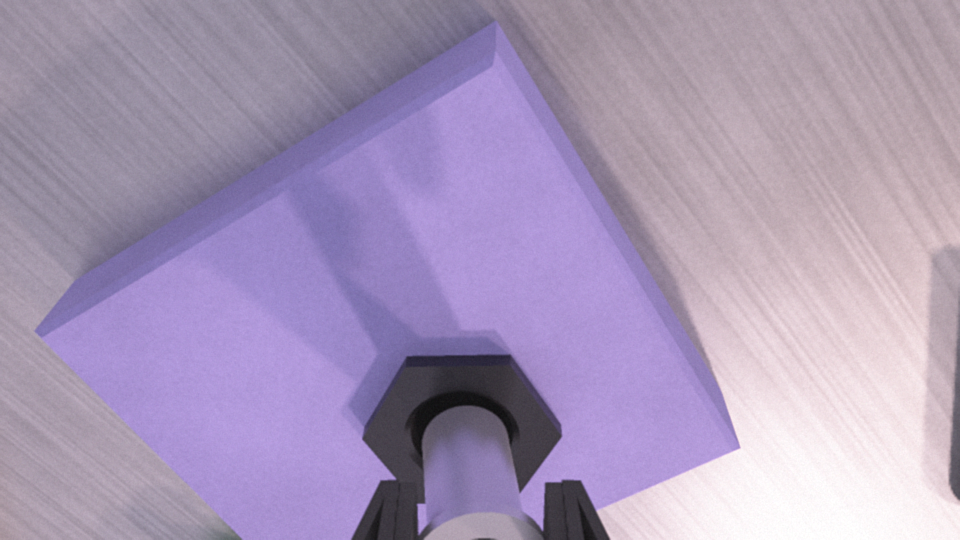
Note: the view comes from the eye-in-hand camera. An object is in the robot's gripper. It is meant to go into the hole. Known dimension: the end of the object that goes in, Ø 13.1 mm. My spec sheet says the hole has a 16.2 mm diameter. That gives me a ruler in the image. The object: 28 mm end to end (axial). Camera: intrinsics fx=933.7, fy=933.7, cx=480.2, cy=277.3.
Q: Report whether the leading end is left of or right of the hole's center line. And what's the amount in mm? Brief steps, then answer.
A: Leading end at (465, 442), hole at (461, 437)
Gap along the axis ≈ 3.1 mm
Pushed straight in, it lands at (466, 429)
Its miss has a component of 3.8 px right
Scale that way ≈ 6.42 px/mm
Offset = 3.8 / 6.42 = 0.6 mm
Final answer: 0.6 mm right

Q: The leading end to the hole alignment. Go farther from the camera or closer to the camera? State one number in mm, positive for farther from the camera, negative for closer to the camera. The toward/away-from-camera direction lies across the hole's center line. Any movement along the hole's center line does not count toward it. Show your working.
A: Leading end at (465, 442), hole at (461, 437)
Gap along the axis ≈ 3.1 mm
Pushed straight in, it lands at (466, 429)
Its miss has a component of 8.2 px closer to the camera
Scale that way ≈ 5.06 px/mm
Offset = 8.2 / 5.06 = 1.6 mm
Final answer: 1.6

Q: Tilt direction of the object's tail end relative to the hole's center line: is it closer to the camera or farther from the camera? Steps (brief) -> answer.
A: If it were straight, the object would be seen about 40° from end-on
It's seen about 34° from end-on
Its tail end leans 40 - 34 = 6° closer to the camera, so its leading end points farther from the camera
Final answer: Closer

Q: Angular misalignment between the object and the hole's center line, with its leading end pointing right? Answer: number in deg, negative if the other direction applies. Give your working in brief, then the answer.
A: Leading end at (465, 442)
20 mm back along its center line: (476, 527)
If it were straight, that would be at (460, 539)
The difference has a component of 15.3 px right
At about 7.5 px/mm, that's 15.3 / 7.5 = 2.0 mm
Its tail end leans asin(2.0 / 20) = 6° that way, so its leading end points left
Final answer: -6
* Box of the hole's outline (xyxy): [410, 396, 513, 477]
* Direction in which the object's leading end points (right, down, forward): [-0.09, -0.40, 0.91]
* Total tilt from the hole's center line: 9°
